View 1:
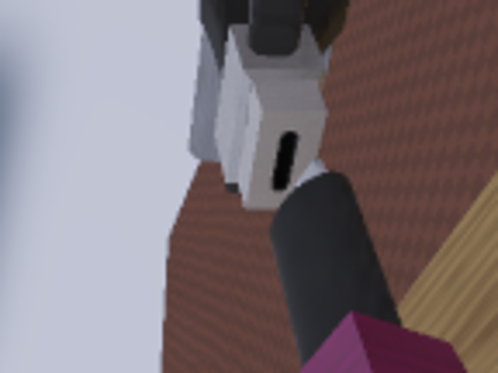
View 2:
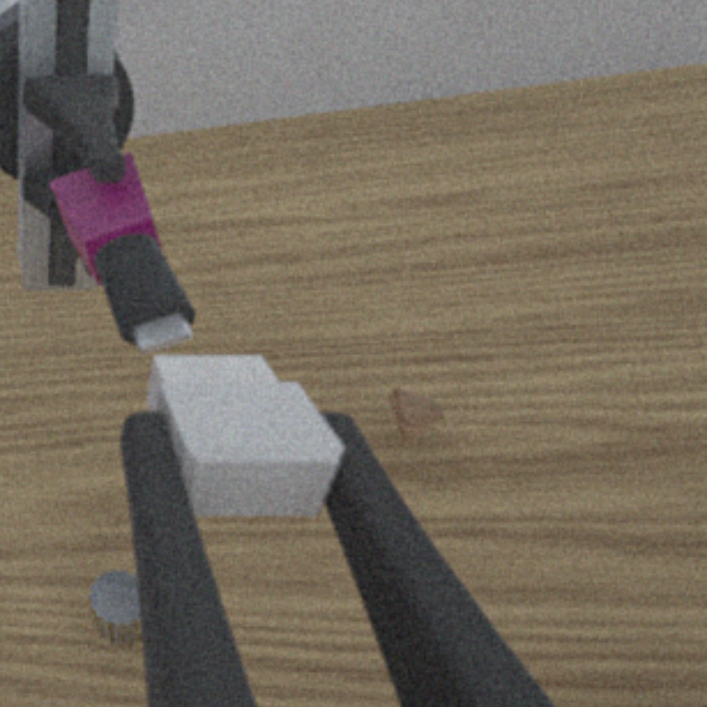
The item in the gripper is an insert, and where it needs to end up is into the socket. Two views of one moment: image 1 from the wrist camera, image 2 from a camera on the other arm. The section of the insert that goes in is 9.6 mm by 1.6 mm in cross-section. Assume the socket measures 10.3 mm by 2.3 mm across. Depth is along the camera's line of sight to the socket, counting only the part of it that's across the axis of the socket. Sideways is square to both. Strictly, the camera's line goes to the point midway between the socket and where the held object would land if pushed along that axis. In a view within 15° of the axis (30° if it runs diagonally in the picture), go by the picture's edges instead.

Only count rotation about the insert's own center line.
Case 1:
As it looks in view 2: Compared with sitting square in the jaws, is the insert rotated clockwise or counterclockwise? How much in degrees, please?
20° counterclockwise
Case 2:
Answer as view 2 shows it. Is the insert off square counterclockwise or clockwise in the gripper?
Counterclockwise
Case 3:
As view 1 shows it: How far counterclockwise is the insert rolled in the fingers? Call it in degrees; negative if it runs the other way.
-20
